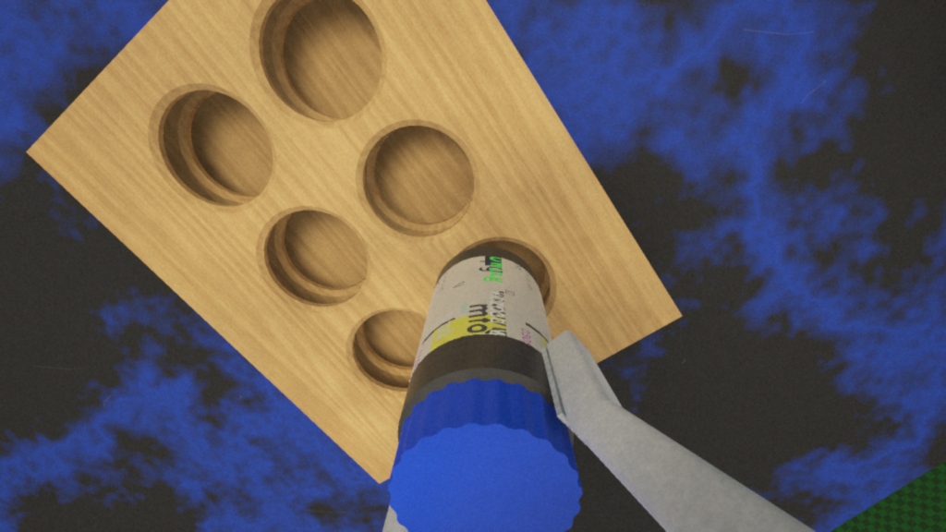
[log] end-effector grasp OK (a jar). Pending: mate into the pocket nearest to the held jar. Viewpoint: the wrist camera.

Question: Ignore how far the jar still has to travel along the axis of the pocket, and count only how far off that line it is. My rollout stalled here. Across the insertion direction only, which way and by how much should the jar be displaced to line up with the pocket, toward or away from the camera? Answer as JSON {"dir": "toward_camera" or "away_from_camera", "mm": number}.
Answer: {"dir": "away_from_camera", "mm": 2.6}
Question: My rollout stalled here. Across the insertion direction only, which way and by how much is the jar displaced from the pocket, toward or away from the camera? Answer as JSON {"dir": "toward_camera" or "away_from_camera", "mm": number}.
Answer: {"dir": "toward_camera", "mm": 2.6}
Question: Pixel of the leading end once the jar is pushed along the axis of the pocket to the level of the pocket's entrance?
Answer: [486, 285]
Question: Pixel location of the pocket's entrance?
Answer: [499, 291]
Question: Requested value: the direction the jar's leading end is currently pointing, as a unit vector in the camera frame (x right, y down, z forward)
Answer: [0.04, -0.39, 0.92]
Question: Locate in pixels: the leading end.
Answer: [486, 293]
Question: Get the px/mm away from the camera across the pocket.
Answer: 2.4
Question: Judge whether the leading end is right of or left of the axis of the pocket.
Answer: left
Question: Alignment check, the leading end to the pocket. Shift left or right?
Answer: right
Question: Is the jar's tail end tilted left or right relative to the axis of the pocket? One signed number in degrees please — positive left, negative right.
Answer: 1
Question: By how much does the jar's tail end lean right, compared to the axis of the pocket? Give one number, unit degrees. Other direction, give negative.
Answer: -1
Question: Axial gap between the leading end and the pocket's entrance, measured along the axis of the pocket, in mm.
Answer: 6.7 mm
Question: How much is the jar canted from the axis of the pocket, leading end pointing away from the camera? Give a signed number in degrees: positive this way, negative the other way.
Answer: -1
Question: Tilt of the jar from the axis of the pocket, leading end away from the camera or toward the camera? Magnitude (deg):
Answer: toward, 1°
